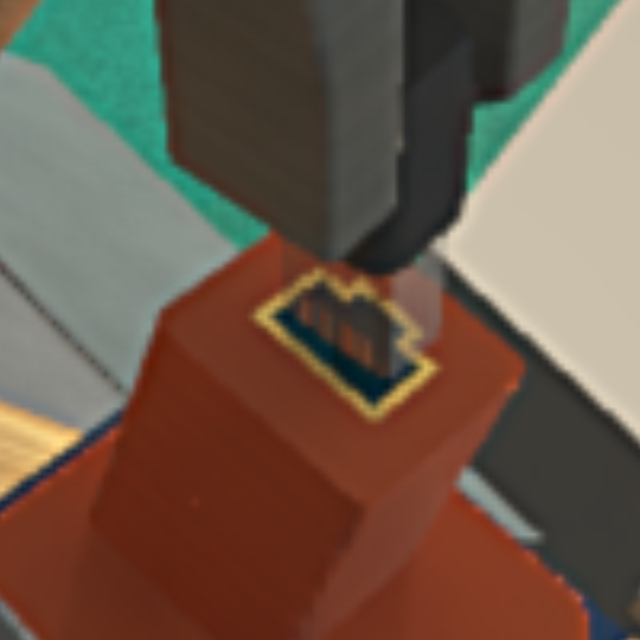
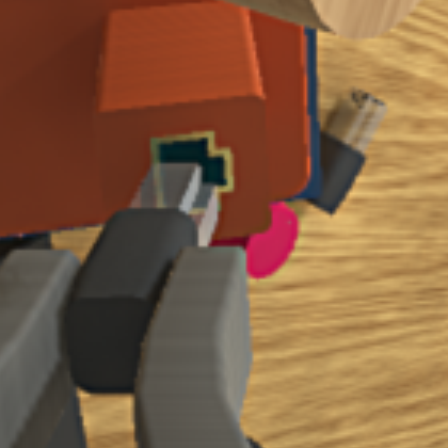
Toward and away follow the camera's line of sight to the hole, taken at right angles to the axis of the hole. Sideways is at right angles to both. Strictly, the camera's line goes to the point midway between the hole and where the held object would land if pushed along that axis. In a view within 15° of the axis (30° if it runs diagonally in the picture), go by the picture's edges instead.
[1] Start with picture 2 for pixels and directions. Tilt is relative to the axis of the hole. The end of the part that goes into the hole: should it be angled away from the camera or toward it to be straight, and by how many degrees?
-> Toward the camera, 11°
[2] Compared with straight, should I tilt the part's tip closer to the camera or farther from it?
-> Closer to the camera.
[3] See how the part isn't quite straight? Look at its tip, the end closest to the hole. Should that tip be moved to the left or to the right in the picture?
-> Left
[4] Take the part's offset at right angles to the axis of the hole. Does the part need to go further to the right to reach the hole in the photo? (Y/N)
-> Y
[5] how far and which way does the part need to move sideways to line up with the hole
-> 1.1 mm right
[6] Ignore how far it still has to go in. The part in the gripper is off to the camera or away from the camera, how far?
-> Away from the camera, 1.0 mm.
